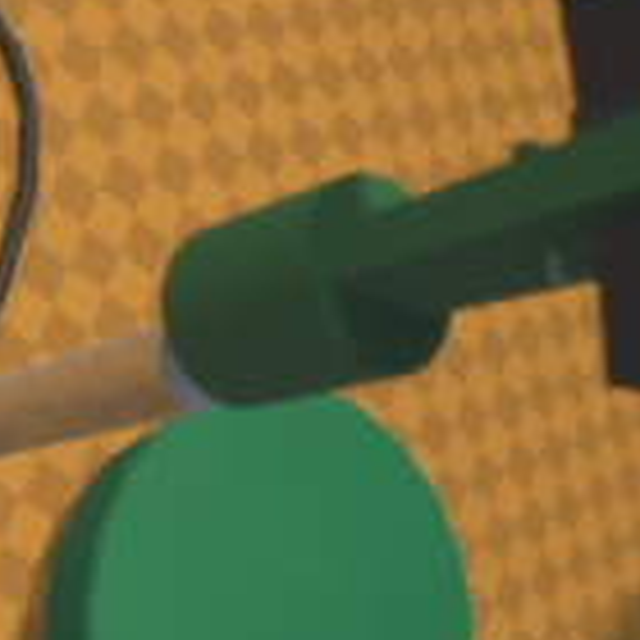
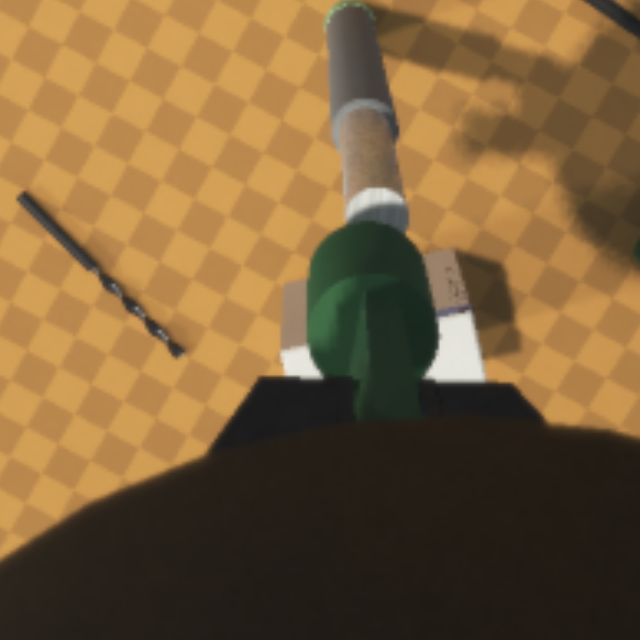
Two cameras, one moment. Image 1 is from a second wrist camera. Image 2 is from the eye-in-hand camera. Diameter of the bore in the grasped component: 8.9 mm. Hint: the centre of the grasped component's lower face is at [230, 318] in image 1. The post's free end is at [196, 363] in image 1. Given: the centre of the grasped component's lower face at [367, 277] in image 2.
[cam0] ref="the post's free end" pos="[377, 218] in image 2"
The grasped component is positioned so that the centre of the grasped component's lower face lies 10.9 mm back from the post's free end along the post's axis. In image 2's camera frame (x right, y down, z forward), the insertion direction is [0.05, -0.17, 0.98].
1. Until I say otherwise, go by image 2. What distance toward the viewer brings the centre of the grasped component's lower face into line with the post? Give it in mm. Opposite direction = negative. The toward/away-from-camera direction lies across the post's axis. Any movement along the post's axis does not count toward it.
4.0

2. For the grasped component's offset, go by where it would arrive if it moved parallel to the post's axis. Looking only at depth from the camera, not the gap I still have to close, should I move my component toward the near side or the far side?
Toward the near side.
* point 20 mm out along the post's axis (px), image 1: [342, 325]
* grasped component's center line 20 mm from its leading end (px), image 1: [390, 270]
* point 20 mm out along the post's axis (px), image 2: [384, 268]
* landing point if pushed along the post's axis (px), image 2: [364, 249]
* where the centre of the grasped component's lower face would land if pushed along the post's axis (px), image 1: [156, 339]

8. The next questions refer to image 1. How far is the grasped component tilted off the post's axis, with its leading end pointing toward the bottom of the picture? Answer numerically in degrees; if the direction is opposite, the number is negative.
0
